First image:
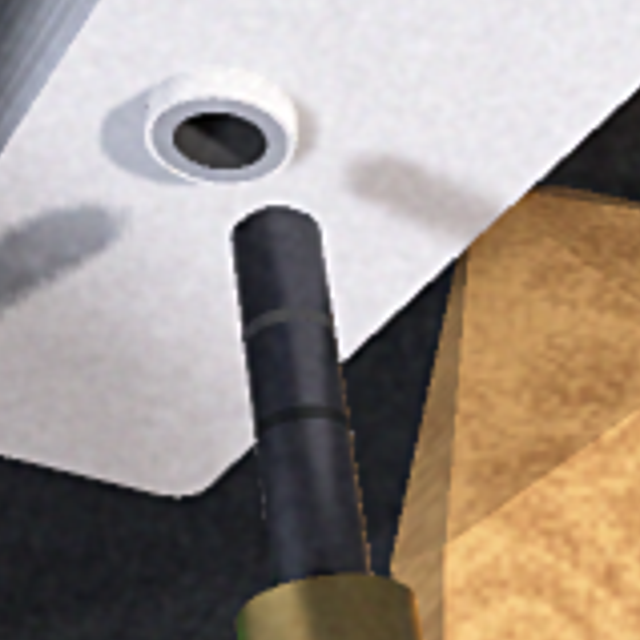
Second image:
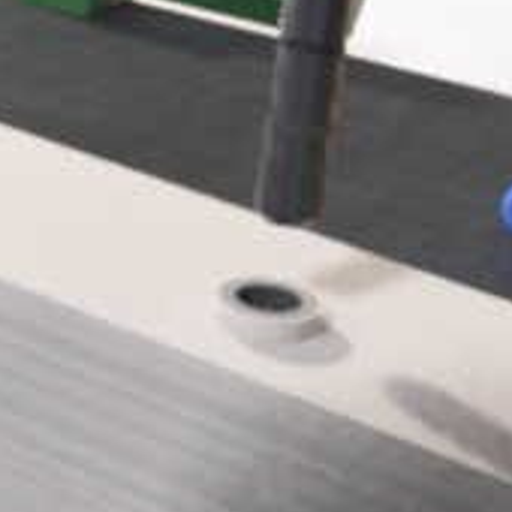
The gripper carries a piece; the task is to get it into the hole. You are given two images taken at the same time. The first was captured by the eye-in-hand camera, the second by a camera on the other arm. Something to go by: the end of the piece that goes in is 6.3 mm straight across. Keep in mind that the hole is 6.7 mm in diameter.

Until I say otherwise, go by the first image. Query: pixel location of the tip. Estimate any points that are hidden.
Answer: [274, 223]
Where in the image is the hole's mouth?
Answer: [220, 141]
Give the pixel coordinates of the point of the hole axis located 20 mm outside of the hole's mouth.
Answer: [207, 386]
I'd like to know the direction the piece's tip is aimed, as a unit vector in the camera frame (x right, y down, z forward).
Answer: [-0.16, -0.91, 0.39]
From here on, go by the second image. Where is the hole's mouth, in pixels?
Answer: [268, 298]
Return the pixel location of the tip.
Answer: [286, 222]
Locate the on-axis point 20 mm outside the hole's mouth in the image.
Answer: [298, 96]
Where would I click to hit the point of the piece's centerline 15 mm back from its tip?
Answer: [308, 65]
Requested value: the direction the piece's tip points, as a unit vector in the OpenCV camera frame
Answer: [-0.13, 0.93, 0.33]
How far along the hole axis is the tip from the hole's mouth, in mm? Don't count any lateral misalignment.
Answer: 6 mm
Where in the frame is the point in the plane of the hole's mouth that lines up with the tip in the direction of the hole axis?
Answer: [277, 283]
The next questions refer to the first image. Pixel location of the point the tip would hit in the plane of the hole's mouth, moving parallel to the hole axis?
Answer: [276, 148]
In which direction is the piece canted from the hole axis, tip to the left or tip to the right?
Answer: Left
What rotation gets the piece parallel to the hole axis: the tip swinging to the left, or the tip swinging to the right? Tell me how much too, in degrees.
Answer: Right, 8°
